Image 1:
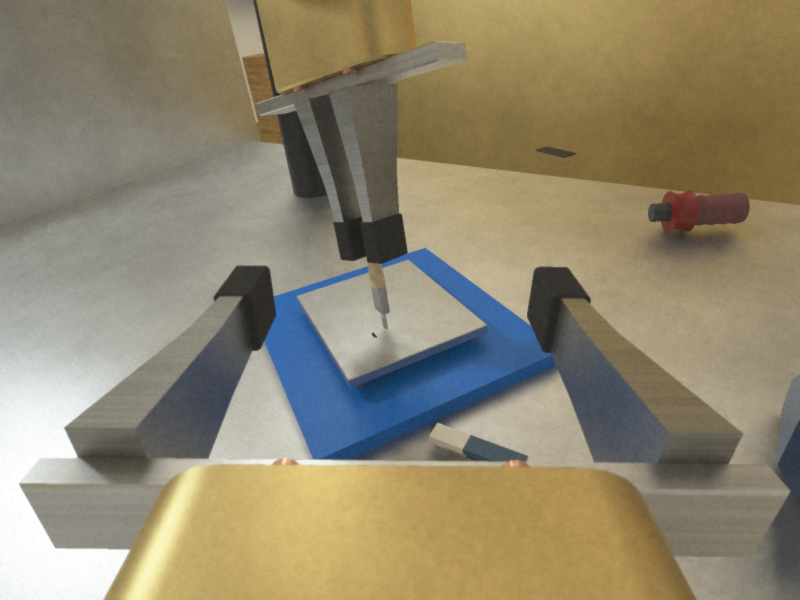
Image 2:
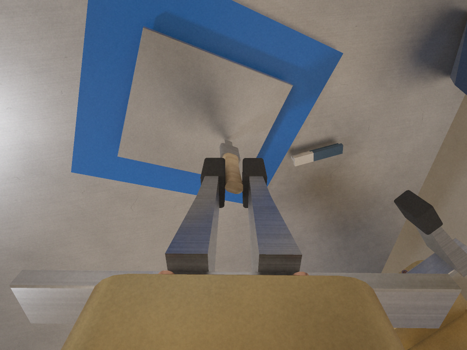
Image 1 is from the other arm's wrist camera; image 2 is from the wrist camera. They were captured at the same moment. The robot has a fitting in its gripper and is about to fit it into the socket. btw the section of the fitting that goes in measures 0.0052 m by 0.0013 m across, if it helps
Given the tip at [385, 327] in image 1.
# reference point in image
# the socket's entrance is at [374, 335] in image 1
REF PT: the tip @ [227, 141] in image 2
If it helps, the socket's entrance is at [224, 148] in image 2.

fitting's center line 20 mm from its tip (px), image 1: [379, 291]
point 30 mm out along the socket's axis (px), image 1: [365, 284]
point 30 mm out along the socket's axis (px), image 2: [233, 175]
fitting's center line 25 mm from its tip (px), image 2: [230, 160]
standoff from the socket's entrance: 2 mm
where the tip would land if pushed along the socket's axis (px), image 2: [227, 140]
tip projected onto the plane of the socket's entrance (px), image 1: [385, 330]
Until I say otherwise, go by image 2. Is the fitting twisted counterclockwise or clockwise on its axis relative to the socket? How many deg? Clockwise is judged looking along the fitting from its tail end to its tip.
Unclear from this view: somewhere between 16 degrees clockwise and 16 degrees counterclockwise. A closer look or another angle would help.
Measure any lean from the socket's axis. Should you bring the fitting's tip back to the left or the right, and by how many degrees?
The left, 5°
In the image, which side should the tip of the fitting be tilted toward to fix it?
Left
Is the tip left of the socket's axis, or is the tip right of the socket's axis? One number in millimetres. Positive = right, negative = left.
4
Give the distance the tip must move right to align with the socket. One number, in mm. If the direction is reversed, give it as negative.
-4
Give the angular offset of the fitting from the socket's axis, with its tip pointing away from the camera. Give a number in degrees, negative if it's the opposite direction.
7
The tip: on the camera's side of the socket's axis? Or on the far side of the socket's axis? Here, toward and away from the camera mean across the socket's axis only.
camera's side
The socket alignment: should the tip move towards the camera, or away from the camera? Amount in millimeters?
6 mm away
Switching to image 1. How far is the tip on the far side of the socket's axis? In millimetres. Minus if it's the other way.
3
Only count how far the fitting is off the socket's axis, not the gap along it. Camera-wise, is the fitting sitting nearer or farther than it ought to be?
farther
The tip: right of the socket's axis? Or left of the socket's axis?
right
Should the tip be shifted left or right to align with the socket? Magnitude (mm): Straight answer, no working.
6 mm left
